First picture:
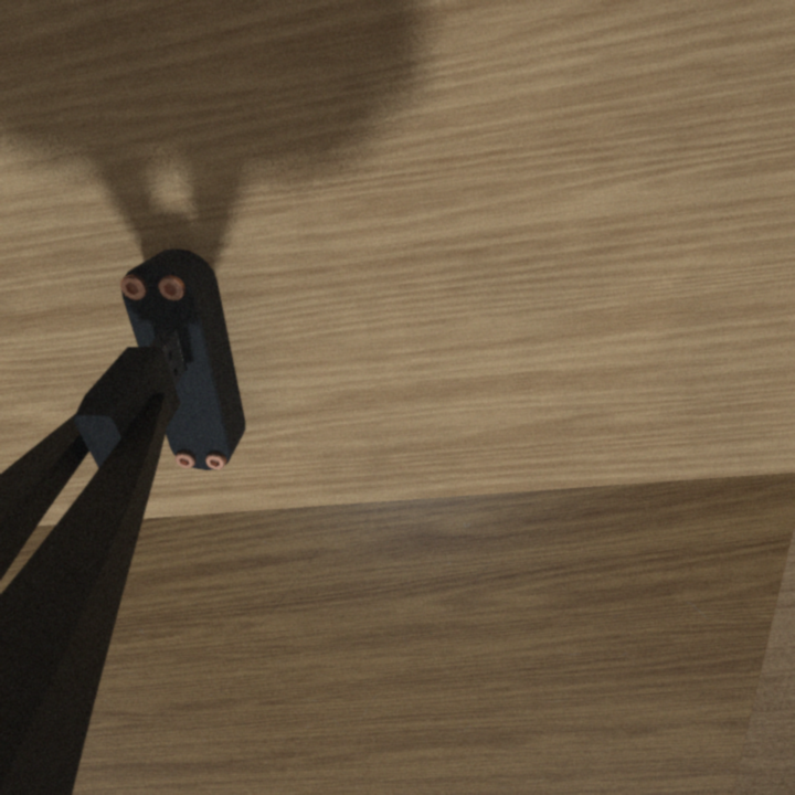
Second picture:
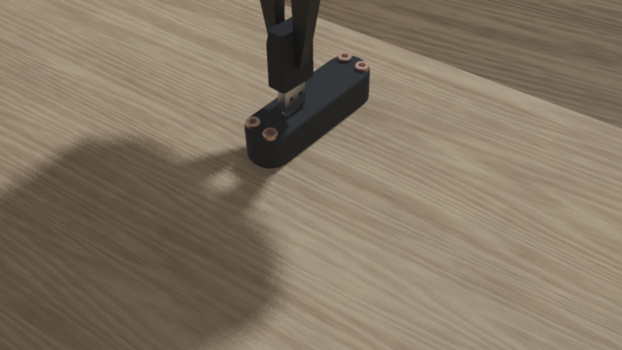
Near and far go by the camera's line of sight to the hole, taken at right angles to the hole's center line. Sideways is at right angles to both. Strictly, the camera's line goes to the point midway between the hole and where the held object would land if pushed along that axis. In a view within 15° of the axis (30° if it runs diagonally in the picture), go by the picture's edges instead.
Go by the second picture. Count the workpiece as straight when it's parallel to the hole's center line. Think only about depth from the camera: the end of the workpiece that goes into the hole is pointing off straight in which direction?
Toward the camera
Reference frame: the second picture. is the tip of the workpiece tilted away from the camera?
no
